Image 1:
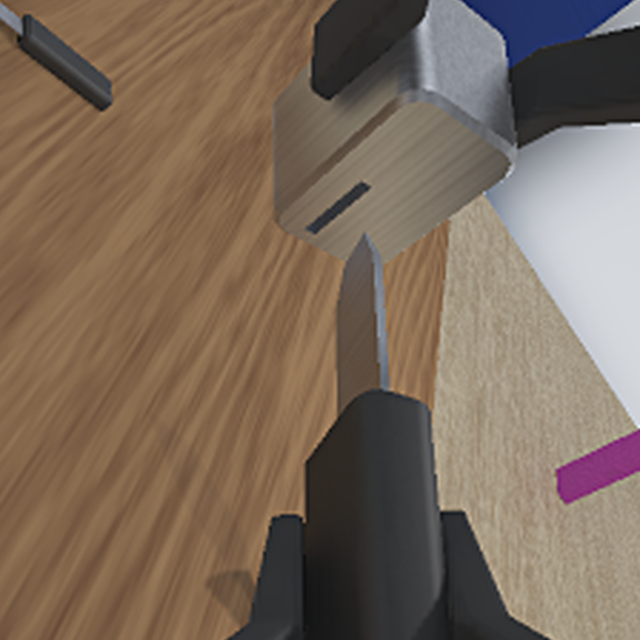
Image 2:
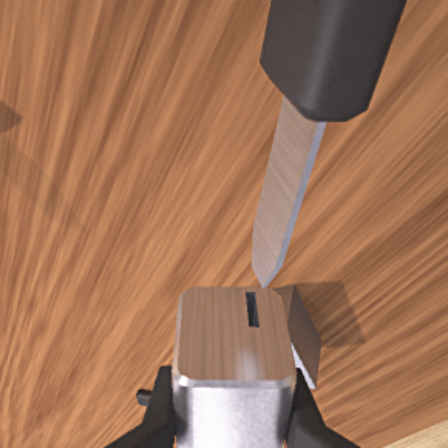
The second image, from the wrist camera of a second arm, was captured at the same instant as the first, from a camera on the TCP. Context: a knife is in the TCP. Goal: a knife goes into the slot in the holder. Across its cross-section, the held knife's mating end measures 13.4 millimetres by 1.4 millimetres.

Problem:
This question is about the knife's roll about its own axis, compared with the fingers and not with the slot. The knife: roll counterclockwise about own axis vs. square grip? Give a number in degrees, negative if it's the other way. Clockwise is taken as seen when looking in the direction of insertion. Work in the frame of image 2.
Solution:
-25
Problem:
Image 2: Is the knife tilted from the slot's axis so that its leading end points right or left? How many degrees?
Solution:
8° left
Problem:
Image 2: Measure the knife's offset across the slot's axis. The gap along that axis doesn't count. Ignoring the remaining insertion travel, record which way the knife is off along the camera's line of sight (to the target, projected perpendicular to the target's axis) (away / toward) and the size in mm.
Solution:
Toward, 4.2 mm
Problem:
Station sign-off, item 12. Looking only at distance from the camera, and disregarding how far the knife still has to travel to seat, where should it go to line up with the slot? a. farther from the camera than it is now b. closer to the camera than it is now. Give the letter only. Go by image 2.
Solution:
a
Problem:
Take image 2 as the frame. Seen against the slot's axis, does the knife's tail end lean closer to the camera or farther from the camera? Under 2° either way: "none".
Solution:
closer
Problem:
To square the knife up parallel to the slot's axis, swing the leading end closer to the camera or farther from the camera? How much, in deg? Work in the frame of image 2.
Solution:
7° closer
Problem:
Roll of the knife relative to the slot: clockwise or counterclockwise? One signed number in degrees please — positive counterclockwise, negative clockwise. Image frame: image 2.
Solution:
16
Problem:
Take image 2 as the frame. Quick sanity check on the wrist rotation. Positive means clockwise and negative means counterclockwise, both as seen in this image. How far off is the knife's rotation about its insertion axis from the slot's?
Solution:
-16°
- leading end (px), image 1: [355, 250]
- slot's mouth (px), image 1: [337, 209]
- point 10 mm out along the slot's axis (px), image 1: [338, 260]
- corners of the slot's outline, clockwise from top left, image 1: [304, 229], [361, 180], [372, 187], [315, 234]
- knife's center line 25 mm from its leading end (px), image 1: [361, 373]
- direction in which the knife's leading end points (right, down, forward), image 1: [0.01, -0.87, 0.49]
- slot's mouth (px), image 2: [252, 308]
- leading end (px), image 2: [258, 277]
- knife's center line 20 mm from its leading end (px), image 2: [282, 188]
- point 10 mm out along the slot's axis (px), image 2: [255, 270]
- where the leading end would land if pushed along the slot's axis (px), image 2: [254, 319]
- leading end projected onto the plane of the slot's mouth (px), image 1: [353, 193]
